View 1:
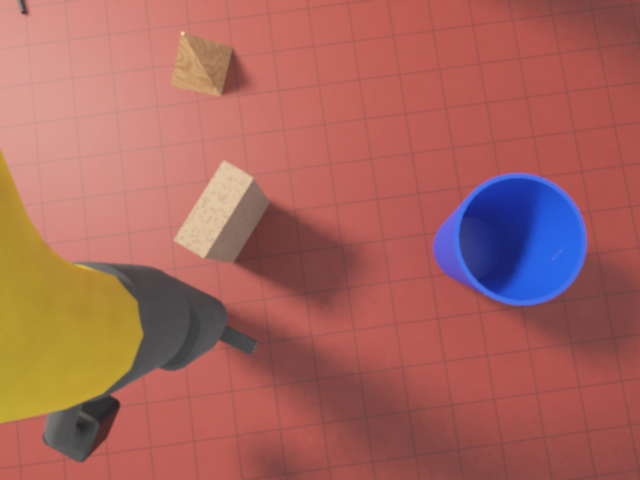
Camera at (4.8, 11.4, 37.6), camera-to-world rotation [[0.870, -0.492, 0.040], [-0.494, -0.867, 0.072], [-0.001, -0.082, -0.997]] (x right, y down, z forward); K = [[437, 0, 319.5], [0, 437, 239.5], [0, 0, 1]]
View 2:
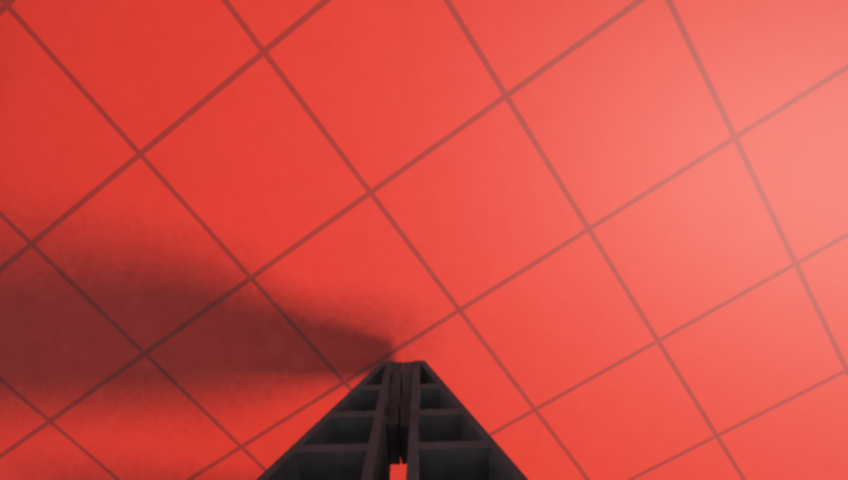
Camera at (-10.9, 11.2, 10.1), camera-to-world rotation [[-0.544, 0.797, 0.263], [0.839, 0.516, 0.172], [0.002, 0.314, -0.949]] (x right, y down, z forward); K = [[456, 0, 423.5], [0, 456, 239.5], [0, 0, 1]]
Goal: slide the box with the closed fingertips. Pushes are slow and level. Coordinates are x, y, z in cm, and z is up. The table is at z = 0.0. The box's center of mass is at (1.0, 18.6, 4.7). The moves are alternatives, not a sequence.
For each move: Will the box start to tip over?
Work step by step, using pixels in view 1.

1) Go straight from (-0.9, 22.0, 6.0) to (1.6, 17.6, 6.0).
Center of mass: (229, 218)
Path: (181, 189) to (240, 224)
The push is 6.0 cm up, and the edge of the base is 1.2 cm past the center of mass.
Tipping takes table friction over about 0.2, and most tables have more.
Answer: Yes.

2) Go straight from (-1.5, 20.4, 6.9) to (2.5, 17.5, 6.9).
Center of mass: (229, 218)
Path: (180, 209) to (248, 217)
The push is 6.9 cm up, and the edge of the base is 1.4 cm past the center of mass.
Tipping takes table friction over about 0.2, and most tables have more.
Answer: Yes.
